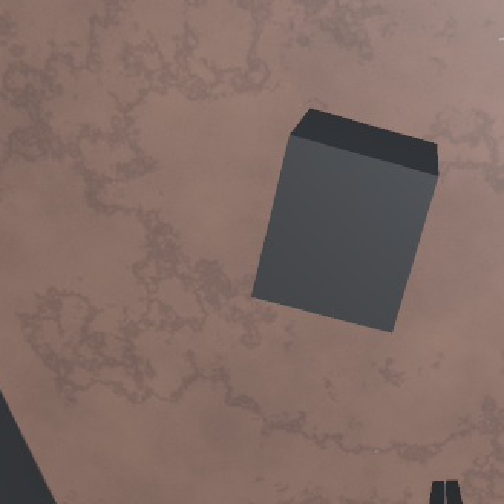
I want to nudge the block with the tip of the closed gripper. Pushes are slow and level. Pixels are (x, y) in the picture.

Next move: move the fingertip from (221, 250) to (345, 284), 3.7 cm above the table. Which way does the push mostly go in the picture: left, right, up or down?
right

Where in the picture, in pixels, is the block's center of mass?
(349, 215)

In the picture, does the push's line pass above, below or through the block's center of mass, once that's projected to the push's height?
Below it

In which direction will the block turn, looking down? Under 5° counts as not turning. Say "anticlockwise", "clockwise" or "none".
anticlockwise
